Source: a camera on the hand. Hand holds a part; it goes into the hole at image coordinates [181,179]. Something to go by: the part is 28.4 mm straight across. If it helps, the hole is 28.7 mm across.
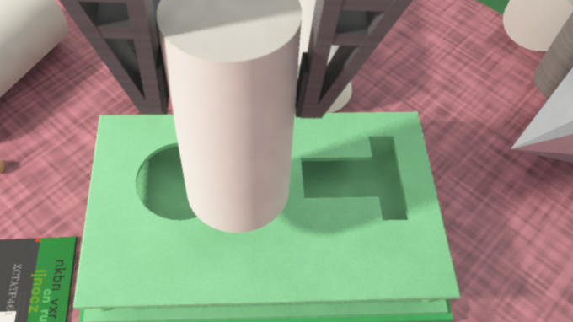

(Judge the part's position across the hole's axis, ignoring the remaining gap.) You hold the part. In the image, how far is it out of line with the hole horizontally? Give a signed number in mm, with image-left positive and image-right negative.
-16.2 mm

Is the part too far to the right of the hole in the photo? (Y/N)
Y

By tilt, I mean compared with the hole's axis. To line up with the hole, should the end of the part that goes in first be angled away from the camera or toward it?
away

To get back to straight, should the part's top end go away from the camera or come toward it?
Toward

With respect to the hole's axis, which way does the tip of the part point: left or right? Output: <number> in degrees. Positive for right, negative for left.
1

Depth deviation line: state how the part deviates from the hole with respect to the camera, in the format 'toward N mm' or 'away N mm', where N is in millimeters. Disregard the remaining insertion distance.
toward 14.6 mm

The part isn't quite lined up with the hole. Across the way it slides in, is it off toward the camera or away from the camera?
toward

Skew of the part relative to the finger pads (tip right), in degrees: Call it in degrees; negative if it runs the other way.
3
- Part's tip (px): [238, 188]
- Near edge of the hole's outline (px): [184, 220]
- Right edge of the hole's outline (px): [227, 175]
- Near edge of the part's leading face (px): [243, 232]
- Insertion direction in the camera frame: [-0.03, 0.55, 0.84]
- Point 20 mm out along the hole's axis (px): [176, 142]
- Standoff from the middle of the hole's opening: 16.0 mm
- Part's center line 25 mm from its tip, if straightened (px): [238, 135]
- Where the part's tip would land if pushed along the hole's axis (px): [238, 216]
